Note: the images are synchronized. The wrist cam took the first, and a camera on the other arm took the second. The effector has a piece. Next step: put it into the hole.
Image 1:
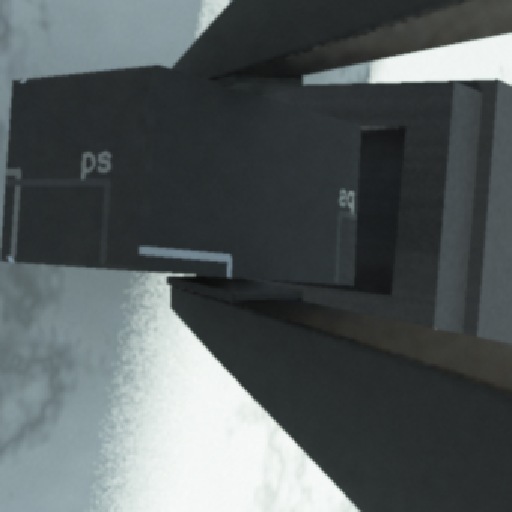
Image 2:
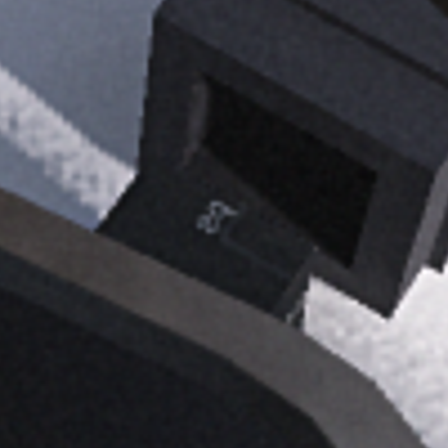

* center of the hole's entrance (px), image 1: x=320, y=206
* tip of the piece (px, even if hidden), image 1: x=288, y=204
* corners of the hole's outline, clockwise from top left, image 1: x=257, y=126, x=405, y=126, x=391, y=295, x=243, y=277
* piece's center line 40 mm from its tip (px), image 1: x=100, y=173
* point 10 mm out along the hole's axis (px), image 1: x=285, y=200
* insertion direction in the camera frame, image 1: [0.70, 0.10, 0.70]
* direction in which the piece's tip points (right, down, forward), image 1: [0.70, 0.10, 0.70]
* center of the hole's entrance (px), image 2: x=275, y=171
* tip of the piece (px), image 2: x=229, y=242
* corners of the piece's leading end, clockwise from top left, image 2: x=158, y=155, x=312, y=243, x=299, y=327, x=154, y=242
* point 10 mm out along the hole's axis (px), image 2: x=230, y=235
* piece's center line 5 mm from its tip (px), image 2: x=206, y=275
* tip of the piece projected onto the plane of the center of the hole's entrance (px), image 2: x=281, y=168
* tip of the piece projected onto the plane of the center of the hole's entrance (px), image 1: x=328, y=211

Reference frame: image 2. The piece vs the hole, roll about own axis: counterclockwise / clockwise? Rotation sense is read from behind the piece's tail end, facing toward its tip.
counterclockwise

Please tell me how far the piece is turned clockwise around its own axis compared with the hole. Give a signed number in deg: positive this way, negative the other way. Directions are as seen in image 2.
-3

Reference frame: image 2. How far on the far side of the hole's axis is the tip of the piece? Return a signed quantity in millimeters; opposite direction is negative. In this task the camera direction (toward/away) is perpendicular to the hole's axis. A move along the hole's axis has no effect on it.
-1

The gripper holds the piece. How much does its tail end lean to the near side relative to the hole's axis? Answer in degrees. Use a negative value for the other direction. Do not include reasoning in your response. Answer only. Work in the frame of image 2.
0
